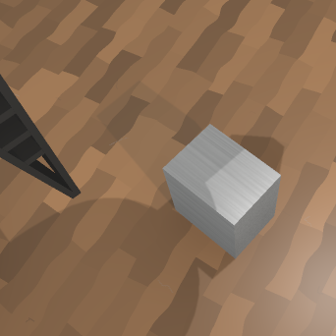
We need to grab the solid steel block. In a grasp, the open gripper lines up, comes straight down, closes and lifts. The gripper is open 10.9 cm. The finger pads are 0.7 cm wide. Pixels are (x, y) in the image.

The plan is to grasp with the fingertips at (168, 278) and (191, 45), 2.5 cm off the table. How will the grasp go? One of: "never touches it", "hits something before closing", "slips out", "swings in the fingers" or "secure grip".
slips out
